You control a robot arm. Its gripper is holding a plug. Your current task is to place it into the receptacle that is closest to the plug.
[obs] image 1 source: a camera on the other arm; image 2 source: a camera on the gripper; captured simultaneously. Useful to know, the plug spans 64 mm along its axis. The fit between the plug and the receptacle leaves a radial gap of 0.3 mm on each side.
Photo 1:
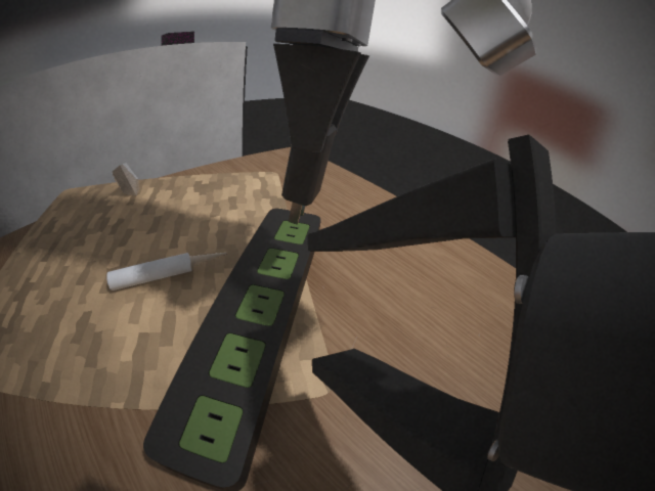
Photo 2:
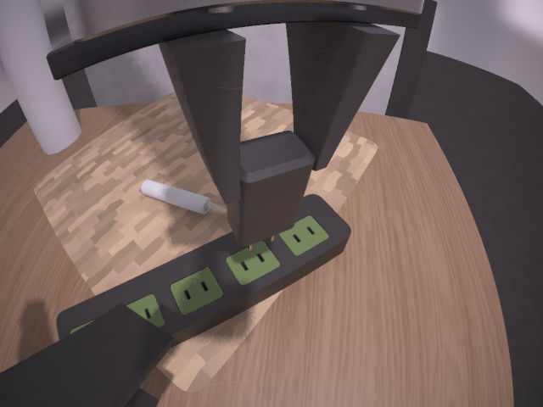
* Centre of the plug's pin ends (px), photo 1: [296, 218]
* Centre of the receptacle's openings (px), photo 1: [278, 262]
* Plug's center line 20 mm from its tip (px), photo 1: [301, 191]
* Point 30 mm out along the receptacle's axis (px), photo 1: [279, 229]
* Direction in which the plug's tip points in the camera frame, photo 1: [-0.24, 0.79, 0.57]
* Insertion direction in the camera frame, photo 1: [-0.12, 0.79, 0.61]
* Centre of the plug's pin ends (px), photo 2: [258, 240]
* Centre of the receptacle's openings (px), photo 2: [252, 261]
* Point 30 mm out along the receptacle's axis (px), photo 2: [249, 237]
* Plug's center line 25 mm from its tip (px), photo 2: [262, 214]
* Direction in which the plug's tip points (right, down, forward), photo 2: [-0.10, 0.60, 0.80]
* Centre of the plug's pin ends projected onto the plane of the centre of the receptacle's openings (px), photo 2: [261, 274]
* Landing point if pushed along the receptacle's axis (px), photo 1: [293, 265]
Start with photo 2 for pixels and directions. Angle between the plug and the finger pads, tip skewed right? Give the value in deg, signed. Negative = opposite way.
-3
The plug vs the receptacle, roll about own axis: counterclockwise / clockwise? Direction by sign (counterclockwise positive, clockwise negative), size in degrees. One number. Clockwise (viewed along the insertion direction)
-4
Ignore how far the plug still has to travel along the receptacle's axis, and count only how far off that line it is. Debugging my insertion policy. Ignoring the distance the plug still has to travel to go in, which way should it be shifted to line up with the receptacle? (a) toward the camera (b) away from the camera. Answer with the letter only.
b
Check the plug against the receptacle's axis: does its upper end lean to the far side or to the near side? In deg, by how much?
Near side, 5°
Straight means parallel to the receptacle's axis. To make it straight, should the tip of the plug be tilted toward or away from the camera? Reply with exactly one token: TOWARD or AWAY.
TOWARD
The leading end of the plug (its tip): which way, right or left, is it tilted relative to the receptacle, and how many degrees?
Left, 5°
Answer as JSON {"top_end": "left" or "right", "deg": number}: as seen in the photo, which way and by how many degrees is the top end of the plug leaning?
{"top_end": "right", "deg": 5}
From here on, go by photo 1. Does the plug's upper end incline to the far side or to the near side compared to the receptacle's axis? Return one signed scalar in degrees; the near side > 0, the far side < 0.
-1
